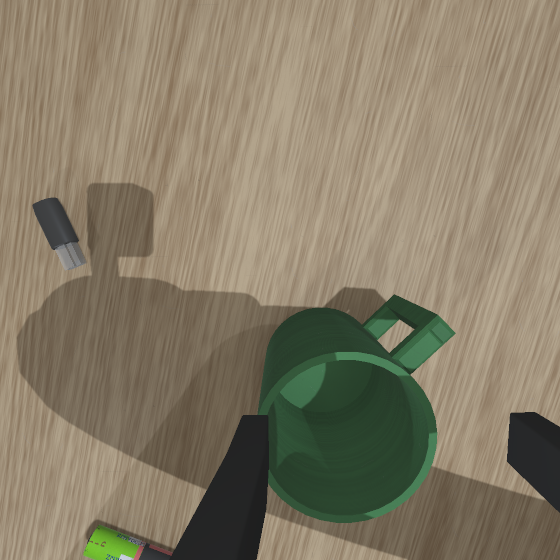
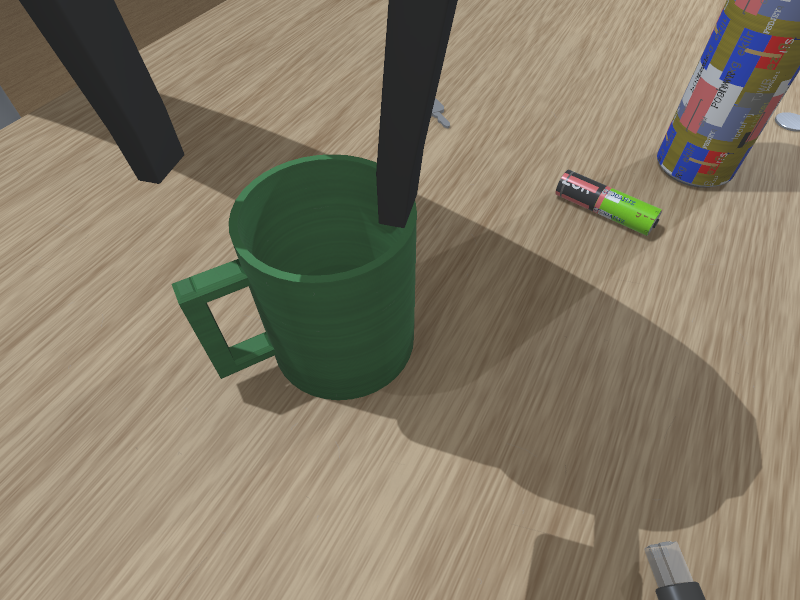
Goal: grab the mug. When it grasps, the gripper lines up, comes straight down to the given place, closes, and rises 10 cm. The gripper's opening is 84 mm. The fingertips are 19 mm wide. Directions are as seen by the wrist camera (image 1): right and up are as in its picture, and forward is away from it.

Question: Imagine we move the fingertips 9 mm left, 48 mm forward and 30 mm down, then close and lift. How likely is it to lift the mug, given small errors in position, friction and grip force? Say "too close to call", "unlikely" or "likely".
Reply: likely

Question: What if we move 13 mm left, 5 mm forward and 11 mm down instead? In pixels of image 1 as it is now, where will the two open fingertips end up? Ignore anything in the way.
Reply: [232, 464] and [462, 462]

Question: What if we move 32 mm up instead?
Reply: [268, 349] and [508, 347]
